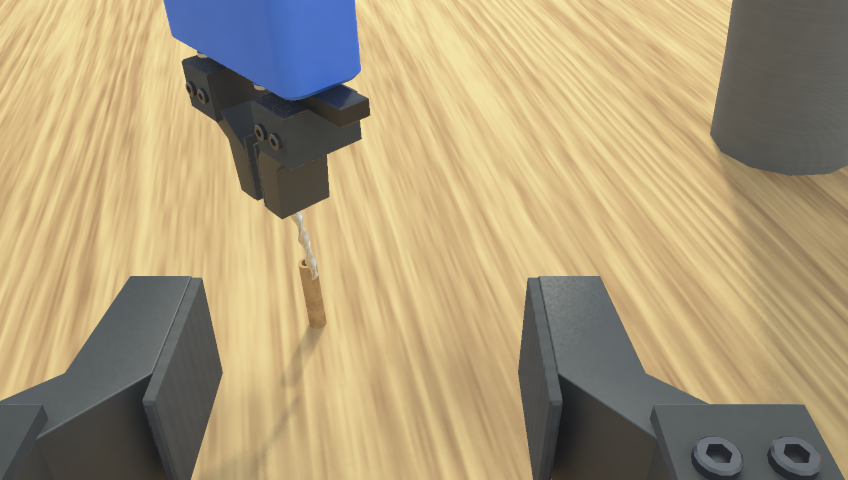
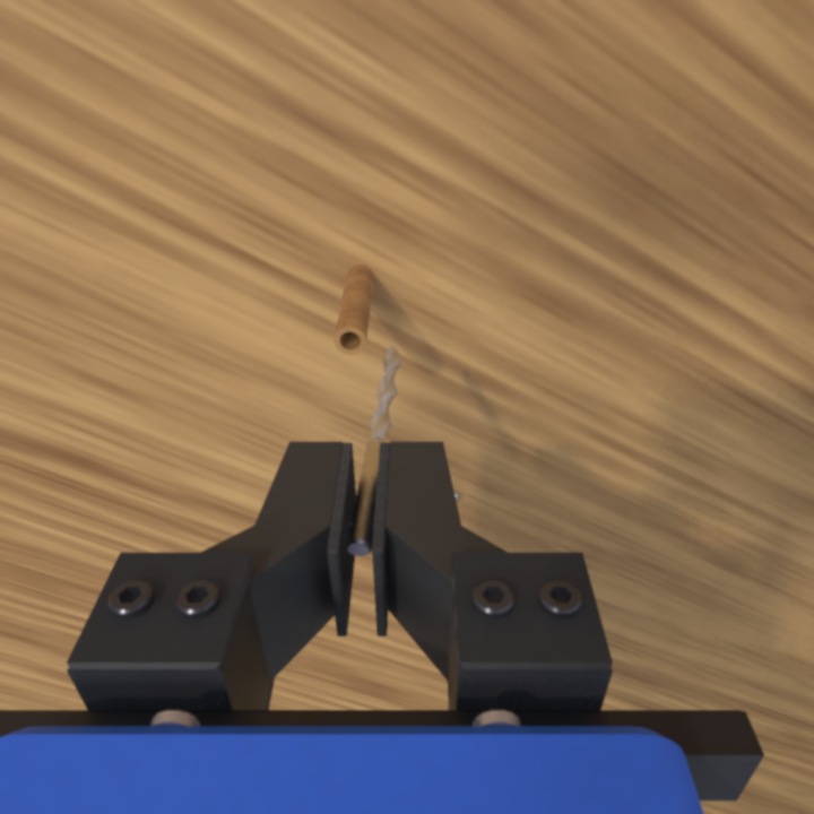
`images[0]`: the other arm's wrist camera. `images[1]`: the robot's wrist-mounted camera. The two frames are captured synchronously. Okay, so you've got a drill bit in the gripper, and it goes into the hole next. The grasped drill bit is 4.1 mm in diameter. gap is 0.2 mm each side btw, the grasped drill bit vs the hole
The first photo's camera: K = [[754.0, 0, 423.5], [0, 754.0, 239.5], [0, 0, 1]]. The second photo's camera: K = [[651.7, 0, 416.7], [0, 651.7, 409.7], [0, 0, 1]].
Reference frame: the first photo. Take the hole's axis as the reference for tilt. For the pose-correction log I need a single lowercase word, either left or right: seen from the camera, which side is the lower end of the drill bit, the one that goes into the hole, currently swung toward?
right

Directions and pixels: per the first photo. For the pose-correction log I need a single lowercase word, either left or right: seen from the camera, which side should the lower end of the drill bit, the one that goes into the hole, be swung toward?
left

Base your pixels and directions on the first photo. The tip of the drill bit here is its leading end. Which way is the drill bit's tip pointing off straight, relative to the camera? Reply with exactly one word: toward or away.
toward

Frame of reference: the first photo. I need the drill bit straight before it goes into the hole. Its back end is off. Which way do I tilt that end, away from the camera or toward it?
Toward the camera.

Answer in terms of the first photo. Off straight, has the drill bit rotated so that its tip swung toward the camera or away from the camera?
Toward the camera

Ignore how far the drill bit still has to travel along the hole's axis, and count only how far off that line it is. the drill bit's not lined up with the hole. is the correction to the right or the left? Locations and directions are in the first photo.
to the left

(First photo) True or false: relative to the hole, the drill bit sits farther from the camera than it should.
False

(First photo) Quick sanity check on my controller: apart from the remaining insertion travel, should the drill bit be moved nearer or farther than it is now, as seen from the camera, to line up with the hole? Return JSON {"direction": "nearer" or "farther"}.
{"direction": "farther"}

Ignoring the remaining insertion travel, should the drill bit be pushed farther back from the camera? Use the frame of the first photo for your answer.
Yes.
